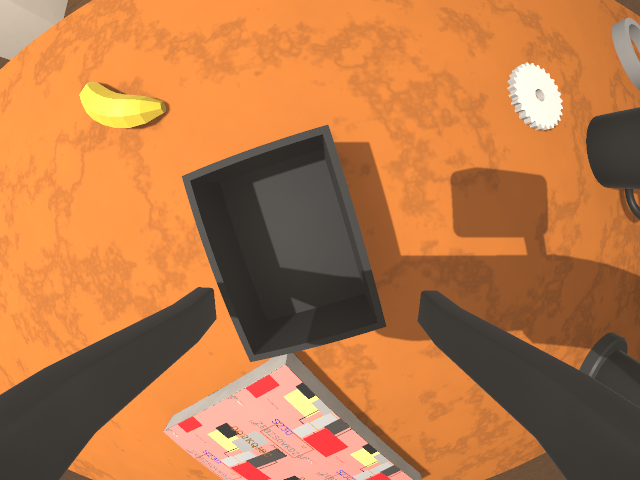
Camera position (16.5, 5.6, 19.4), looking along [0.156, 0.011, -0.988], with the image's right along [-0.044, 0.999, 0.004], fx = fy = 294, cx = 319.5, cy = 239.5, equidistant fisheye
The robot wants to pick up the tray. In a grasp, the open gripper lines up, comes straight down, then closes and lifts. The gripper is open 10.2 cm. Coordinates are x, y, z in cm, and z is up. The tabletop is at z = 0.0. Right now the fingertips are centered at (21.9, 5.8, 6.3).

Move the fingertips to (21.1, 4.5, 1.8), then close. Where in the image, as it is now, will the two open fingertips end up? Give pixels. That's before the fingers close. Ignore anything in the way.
(219, 266) and (378, 269)

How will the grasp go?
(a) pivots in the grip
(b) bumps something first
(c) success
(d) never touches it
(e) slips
c

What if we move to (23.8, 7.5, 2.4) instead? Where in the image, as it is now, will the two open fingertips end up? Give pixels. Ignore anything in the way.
(262, 312) and (420, 312)

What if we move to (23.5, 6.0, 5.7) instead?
(224, 328) and (415, 330)
